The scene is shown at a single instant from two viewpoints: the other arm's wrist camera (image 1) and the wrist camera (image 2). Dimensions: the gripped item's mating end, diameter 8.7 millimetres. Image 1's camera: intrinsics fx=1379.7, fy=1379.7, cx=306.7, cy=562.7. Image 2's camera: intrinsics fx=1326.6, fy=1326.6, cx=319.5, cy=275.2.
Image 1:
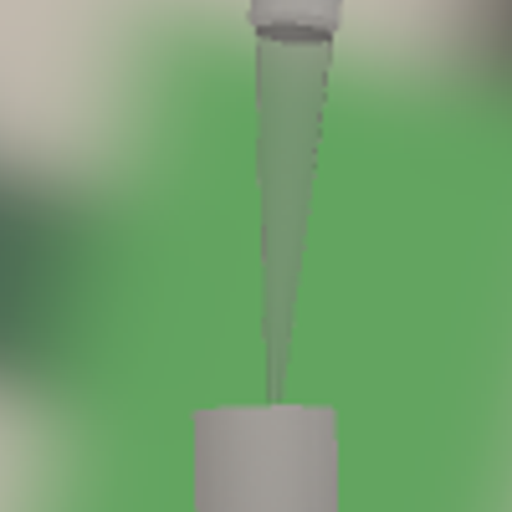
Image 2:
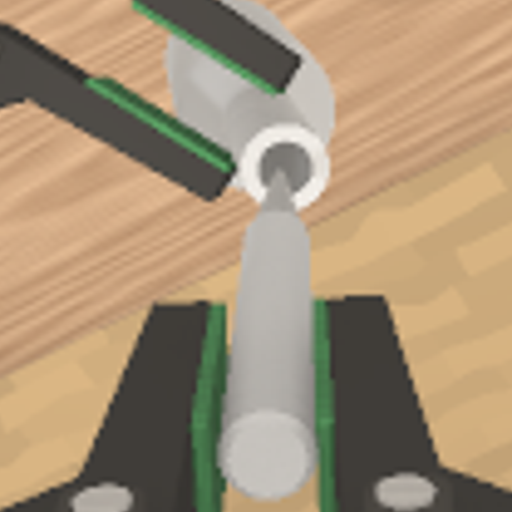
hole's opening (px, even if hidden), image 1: (264, 411)
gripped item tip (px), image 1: (274, 401)
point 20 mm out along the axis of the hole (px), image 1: (259, 234)
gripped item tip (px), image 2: (279, 173)
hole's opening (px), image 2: (285, 168)
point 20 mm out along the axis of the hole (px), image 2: (299, 195)
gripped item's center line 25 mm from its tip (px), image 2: (278, 212)
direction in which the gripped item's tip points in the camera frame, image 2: [-0.02, -0.32, 0.95]
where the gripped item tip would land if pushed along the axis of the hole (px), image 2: (279, 172)
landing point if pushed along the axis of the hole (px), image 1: (274, 410)
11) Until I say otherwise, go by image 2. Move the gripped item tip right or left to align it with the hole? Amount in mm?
right, 1.2 mm
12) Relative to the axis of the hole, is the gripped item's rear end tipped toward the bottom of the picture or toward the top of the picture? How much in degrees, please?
down, 1°
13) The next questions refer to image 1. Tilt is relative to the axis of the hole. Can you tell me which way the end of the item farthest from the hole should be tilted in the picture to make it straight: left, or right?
Left
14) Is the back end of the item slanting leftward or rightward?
It slants rightward.
